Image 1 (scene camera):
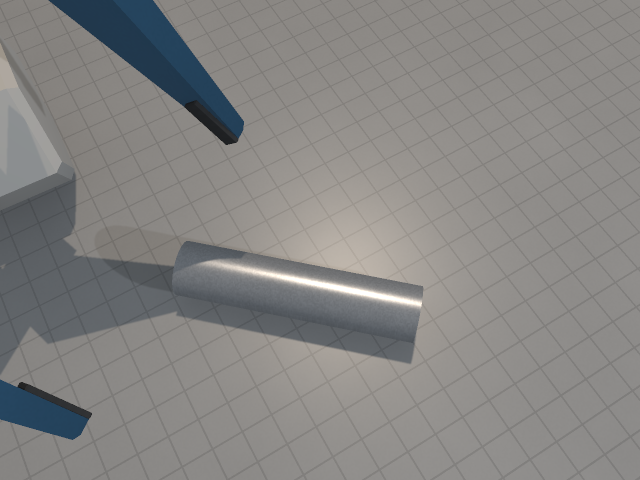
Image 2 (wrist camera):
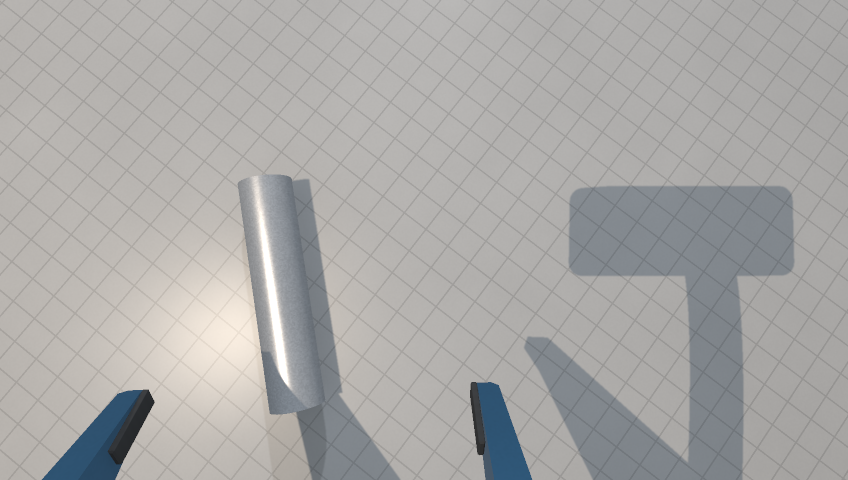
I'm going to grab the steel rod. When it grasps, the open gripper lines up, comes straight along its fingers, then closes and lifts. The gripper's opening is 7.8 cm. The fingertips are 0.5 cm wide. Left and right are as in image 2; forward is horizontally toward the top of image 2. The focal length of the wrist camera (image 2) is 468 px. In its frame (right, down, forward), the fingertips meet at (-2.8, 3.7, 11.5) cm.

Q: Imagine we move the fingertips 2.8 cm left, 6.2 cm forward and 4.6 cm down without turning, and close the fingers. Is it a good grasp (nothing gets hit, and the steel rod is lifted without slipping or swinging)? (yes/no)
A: yes

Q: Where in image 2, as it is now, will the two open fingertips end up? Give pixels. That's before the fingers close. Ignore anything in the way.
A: (153, 185) and (374, 182)

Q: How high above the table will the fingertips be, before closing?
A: 1.2 cm
